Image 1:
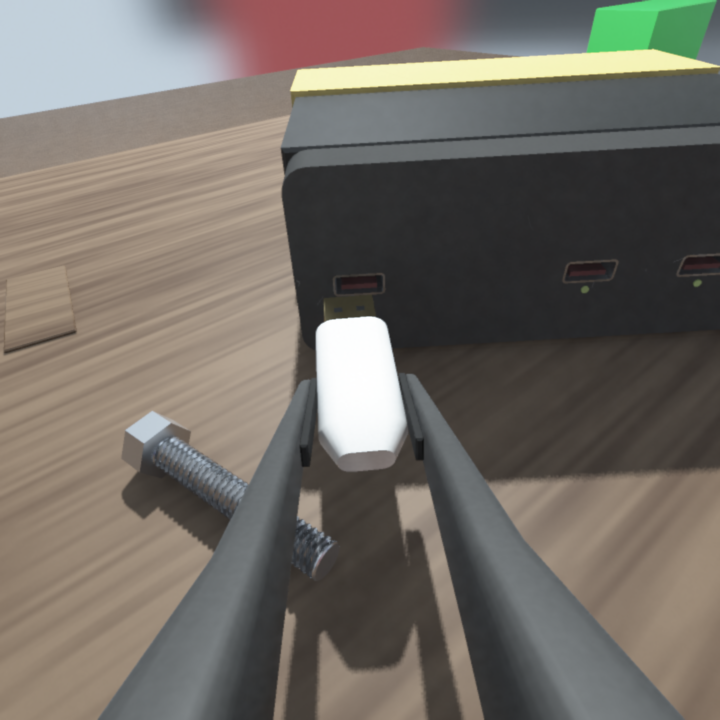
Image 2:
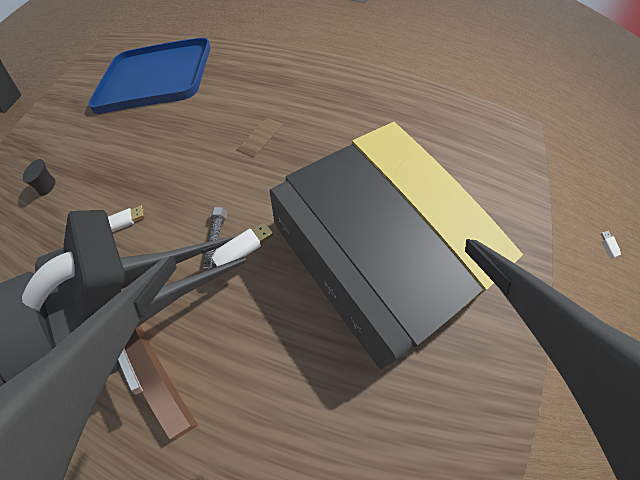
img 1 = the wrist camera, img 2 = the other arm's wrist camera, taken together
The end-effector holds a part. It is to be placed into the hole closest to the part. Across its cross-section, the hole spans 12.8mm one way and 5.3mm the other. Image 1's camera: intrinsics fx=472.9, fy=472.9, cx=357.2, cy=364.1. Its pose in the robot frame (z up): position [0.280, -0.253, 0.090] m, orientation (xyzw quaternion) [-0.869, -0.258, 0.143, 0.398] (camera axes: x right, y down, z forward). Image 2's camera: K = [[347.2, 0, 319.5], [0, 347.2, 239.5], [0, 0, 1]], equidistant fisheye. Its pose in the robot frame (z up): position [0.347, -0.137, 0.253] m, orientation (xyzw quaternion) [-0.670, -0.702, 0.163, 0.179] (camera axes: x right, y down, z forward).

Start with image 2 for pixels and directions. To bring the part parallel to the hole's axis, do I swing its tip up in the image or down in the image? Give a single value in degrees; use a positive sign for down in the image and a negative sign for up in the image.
3.0
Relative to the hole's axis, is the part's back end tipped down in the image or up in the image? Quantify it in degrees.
down, 3.0°
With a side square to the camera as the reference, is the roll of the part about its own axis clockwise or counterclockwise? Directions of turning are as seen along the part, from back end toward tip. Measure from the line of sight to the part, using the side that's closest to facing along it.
counterclockwise
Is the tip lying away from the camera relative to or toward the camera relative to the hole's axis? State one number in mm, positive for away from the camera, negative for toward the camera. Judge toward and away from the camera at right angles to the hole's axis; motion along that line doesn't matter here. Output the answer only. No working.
0.3
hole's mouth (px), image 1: (359, 284)
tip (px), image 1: (348, 303)
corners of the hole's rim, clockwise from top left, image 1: (334, 277), (383, 274), (383, 291), (336, 294)
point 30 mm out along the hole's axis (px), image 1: (364, 354)
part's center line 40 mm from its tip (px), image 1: (362, 425)
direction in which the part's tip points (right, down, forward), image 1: [-0.08, -0.66, 0.75]
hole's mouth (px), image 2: (283, 225)
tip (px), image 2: (269, 228)
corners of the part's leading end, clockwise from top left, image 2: (264, 221), (273, 232), (273, 235), (265, 224)
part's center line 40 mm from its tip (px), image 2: (224, 257)
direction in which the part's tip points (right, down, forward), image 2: [0.80, -0.53, 0.28]
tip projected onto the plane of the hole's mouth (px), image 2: (281, 221)
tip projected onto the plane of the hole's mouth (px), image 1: (347, 281)
